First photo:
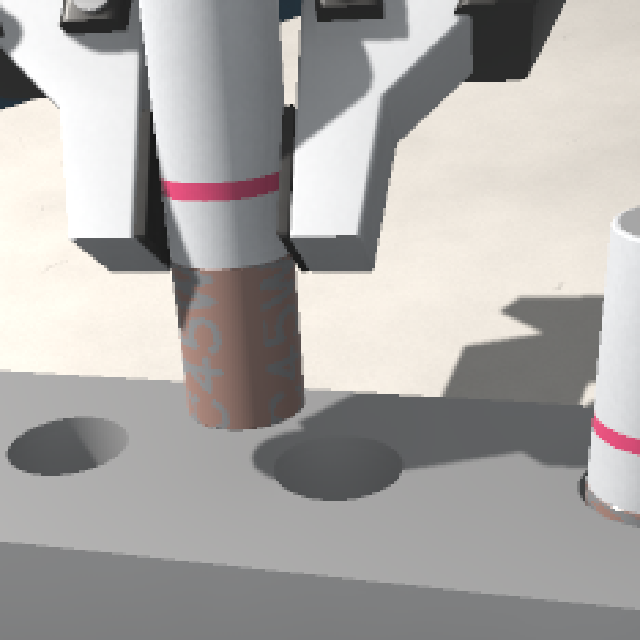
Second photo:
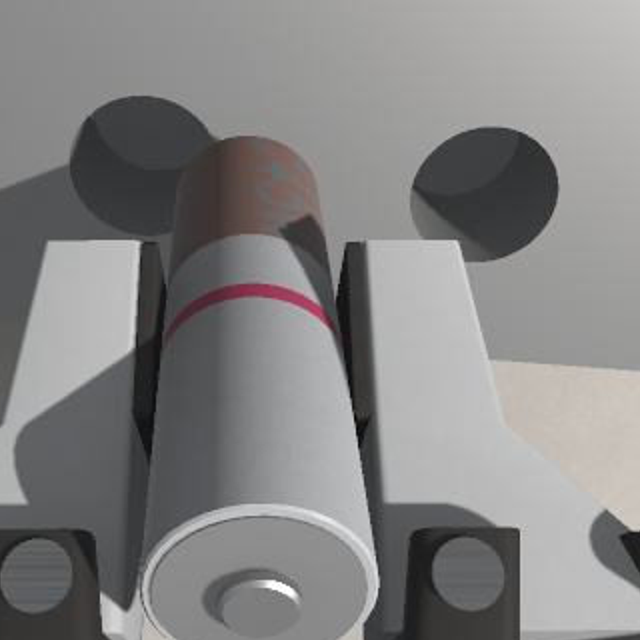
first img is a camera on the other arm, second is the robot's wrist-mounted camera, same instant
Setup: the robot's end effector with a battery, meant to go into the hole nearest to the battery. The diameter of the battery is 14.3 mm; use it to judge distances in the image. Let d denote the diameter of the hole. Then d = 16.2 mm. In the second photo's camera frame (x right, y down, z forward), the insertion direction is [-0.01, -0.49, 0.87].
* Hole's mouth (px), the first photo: (337, 466)
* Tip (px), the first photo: (246, 408)
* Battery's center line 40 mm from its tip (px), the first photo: (214, 58)
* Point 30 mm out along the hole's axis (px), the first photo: (327, 229)
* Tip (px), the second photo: (247, 199)
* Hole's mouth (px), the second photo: (145, 168)
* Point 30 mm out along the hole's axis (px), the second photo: (111, 311)
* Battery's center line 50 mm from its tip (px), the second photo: (259, 595)
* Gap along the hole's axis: 8 mm
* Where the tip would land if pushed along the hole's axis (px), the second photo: (247, 169)
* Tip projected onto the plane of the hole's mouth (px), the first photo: (251, 463)
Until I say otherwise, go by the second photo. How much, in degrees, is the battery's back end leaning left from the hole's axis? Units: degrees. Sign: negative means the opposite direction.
-1
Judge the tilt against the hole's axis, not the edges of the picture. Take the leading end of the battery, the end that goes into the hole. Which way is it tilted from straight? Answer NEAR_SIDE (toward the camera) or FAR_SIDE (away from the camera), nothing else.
NEAR_SIDE
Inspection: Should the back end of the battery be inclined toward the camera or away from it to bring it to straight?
The back end should be inclined 3° toward the camera.
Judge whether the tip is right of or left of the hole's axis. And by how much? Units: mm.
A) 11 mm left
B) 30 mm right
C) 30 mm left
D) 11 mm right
D
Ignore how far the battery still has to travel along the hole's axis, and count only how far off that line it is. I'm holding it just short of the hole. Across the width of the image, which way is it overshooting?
To the right.
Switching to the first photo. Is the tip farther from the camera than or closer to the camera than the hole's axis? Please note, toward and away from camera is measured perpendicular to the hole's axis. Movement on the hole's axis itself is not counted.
Farther
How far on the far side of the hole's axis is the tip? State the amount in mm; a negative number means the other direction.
2
